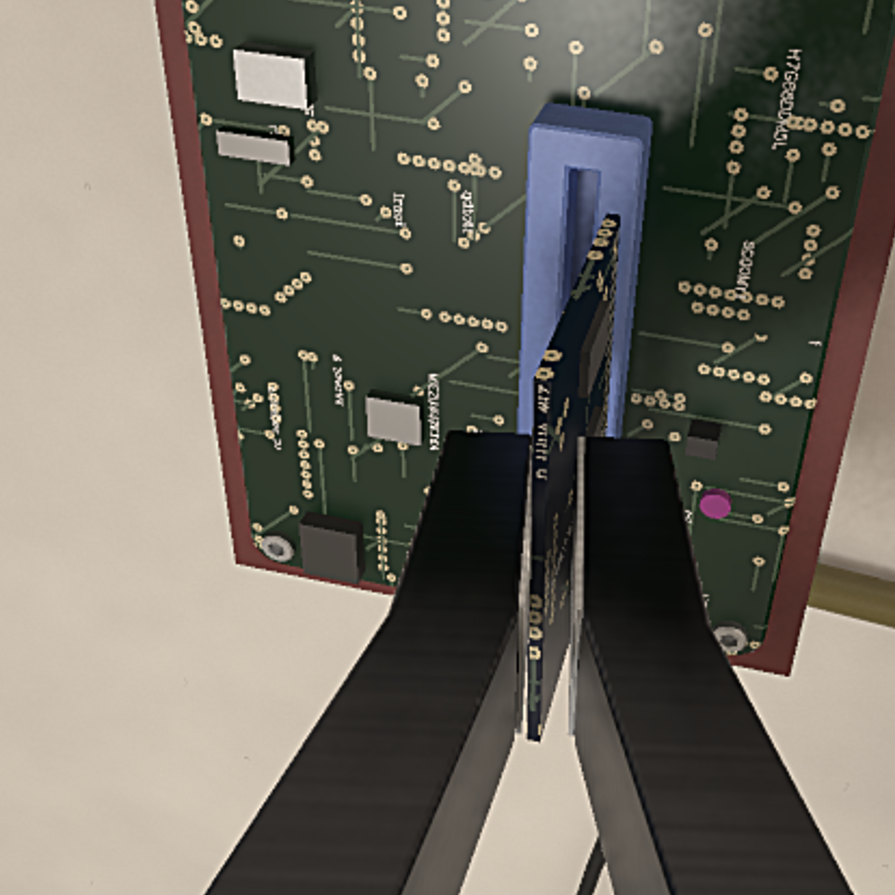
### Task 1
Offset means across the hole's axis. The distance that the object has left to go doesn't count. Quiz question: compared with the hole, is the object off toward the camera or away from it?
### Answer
Toward it
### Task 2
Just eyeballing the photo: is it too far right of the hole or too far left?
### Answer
It's too far right.
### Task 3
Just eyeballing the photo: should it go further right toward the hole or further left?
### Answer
It should go further left.
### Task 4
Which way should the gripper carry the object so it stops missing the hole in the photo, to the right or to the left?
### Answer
It should carry it to the left.
